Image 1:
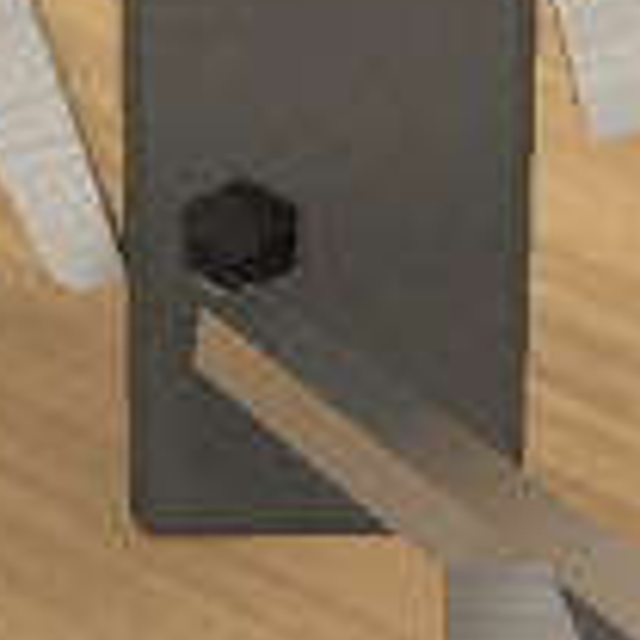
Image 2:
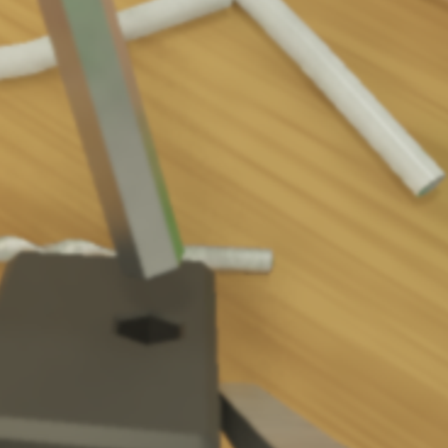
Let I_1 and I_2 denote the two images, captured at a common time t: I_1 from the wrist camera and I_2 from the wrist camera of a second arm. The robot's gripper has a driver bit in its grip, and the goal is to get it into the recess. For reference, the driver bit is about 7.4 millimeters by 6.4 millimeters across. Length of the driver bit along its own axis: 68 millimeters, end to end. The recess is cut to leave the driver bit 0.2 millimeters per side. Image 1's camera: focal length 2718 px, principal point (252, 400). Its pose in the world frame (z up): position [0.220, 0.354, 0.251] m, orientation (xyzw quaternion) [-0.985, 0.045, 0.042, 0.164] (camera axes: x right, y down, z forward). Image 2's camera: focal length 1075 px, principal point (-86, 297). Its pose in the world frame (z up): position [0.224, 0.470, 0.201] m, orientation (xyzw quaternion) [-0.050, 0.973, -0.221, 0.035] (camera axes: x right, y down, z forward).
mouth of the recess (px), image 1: (242, 242)
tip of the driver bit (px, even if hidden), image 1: (242, 336)
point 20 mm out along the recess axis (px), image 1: (256, 341)
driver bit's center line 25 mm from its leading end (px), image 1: (403, 460)
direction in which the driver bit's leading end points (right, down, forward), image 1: [-0.35, -0.29, 0.89]
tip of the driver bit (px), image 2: (154, 266)
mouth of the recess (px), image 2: (148, 326)
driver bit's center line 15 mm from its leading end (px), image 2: (117, 143)
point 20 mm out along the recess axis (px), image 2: (159, 151)
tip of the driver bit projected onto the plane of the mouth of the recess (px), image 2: (151, 308)
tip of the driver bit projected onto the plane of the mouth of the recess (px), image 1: (239, 311)
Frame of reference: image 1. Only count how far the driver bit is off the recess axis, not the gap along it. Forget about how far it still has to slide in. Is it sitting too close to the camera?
No
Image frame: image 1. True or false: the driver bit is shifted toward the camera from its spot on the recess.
False
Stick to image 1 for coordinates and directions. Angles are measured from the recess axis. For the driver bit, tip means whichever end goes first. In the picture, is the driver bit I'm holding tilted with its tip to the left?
Yes
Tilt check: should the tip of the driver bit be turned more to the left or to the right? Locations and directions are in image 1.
right
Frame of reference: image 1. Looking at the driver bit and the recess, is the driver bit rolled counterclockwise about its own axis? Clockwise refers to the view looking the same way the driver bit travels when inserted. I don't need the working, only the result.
no
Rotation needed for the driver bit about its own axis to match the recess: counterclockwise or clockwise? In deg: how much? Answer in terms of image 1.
11 degrees counterclockwise
